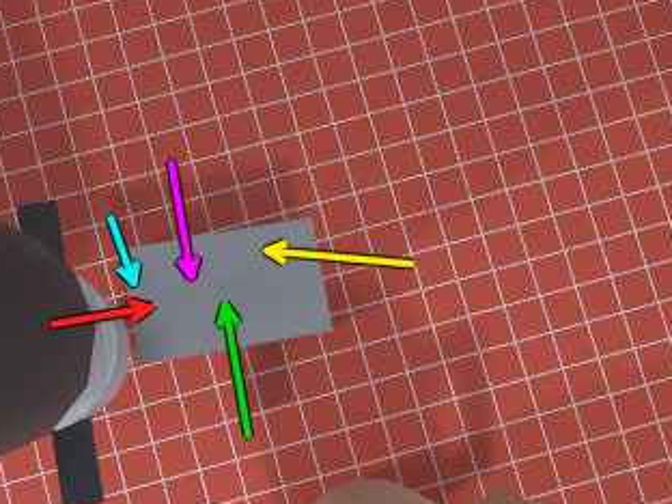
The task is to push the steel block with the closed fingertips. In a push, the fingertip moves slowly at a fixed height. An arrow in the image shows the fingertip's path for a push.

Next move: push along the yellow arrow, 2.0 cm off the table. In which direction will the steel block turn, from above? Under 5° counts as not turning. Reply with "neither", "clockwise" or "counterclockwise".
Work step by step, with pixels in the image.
The push goes from [411, 263] to [266, 250].
In the image, it goes mostly left.
The center of mass is at [224, 293].
The push's line passes above the center of mass.
Pushing left, above the center of mass, turns it counterclockwise.
Answer: counterclockwise
